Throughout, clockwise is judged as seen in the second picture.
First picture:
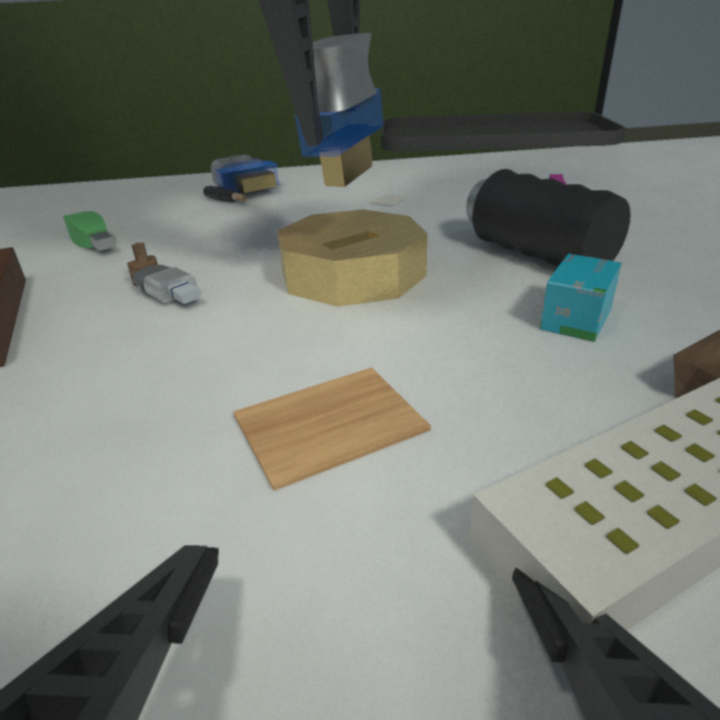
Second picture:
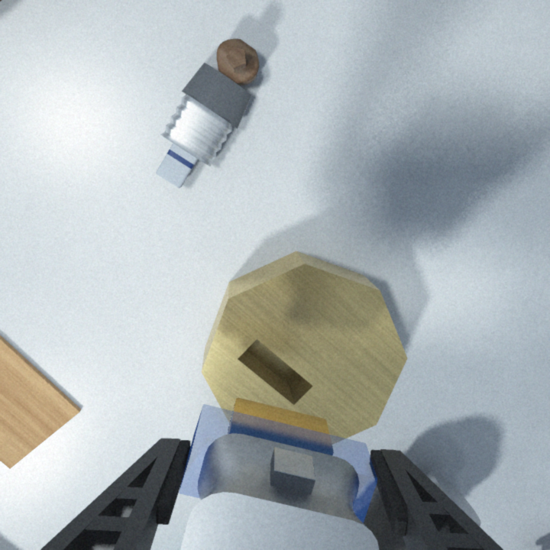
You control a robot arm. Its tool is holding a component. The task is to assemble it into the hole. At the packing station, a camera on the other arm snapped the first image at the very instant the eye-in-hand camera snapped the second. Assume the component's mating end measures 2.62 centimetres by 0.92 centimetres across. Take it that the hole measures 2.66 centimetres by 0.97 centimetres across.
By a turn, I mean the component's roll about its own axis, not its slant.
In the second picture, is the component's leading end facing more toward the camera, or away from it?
Away
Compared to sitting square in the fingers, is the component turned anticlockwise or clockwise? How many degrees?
Clockwise, 11°
